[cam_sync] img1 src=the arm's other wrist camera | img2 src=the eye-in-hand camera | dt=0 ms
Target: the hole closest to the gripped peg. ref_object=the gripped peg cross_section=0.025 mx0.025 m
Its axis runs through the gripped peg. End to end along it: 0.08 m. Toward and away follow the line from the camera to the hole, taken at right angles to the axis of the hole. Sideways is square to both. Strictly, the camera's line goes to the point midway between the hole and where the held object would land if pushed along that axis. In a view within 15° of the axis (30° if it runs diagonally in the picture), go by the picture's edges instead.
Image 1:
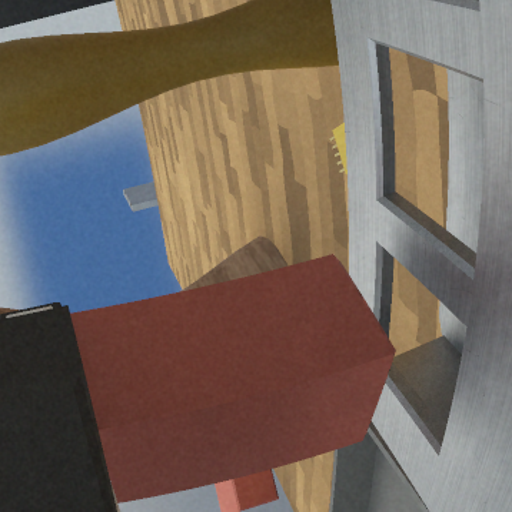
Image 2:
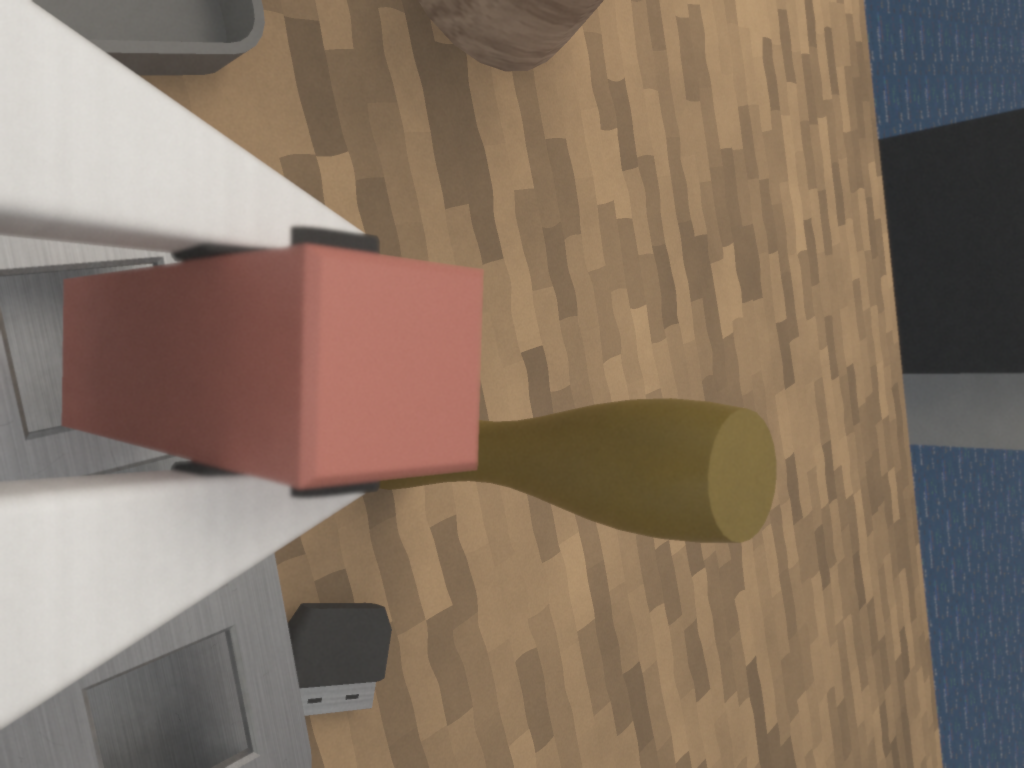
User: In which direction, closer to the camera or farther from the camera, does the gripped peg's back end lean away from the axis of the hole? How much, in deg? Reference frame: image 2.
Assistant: Farther, 1.2°
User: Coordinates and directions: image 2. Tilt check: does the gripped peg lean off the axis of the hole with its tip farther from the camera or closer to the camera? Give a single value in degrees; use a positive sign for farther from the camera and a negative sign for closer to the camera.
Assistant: -1.2
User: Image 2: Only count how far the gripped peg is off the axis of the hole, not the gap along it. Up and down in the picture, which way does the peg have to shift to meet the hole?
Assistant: Up
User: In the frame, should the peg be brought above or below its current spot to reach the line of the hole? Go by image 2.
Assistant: Above
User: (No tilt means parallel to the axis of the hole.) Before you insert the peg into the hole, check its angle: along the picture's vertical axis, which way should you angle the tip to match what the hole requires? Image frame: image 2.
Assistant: Down
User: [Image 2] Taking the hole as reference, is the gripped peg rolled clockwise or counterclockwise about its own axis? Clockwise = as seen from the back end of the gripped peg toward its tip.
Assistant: Clockwise
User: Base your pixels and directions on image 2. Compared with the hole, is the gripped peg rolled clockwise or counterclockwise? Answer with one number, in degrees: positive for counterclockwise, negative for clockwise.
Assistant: -11.0
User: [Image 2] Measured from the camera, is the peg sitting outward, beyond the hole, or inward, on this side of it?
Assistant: Outward
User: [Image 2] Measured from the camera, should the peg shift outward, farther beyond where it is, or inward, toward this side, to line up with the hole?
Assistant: Inward
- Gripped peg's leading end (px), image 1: (356, 346)
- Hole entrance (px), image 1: (411, 347)
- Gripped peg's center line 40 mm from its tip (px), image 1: (141, 401)
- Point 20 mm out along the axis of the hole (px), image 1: (315, 384)
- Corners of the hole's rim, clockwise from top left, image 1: (378, 247), (462, 328), (437, 449), (371, 361)
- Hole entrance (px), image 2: (98, 343)
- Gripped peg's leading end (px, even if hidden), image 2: (136, 354)
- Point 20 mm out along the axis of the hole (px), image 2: (135, 339)
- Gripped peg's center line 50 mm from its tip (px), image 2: (273, 361)
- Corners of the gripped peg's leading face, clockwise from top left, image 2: (69, 287), (198, 297), (195, 414), (67, 418)
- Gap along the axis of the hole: 10.7 mm
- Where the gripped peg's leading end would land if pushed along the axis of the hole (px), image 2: (116, 355)
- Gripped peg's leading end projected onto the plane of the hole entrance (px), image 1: (405, 327)
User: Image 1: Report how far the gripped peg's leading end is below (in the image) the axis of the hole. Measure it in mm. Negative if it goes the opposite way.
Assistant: -4.0
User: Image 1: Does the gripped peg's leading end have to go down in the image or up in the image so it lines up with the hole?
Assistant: Down
